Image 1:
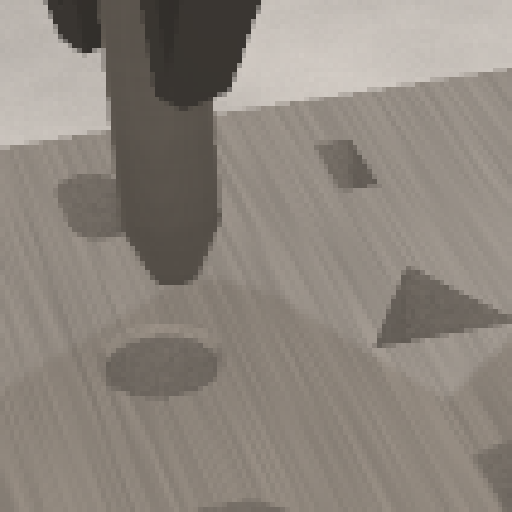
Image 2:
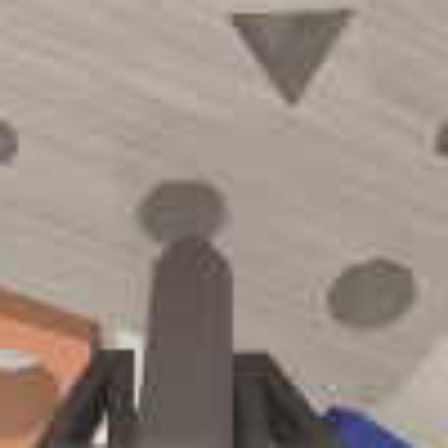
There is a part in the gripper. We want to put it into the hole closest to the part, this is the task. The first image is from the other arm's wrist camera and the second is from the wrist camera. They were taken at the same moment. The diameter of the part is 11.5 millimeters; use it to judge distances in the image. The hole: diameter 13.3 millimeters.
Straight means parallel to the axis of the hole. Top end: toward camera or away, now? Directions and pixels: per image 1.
away
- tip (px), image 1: (175, 274)
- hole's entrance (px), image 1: (161, 359)
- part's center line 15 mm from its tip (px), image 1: (165, 154)
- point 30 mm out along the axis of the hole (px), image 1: (145, 134)
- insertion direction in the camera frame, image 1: [0.00, 0.79, 0.61]
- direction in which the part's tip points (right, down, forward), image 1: [0.03, 0.85, 0.53]
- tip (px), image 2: (193, 249)
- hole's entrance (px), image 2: (183, 218)
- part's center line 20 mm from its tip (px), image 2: (189, 334)
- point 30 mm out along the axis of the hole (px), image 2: (195, 347)
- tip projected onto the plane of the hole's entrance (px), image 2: (188, 206)
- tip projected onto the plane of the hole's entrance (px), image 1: (180, 354)
